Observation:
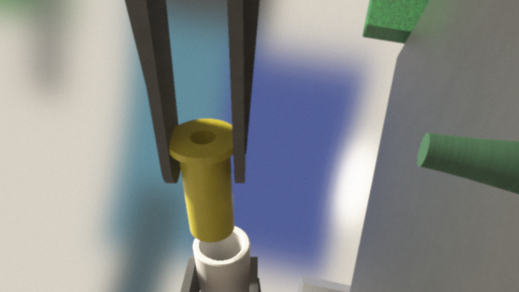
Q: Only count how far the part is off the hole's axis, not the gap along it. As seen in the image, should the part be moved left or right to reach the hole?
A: Right

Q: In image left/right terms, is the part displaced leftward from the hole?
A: Yes

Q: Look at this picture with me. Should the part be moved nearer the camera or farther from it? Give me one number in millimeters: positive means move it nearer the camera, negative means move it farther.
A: -1.3 mm

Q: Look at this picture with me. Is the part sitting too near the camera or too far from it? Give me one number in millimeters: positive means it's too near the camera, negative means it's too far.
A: +1.3 mm

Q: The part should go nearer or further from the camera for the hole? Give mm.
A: Further, 1.3 mm.
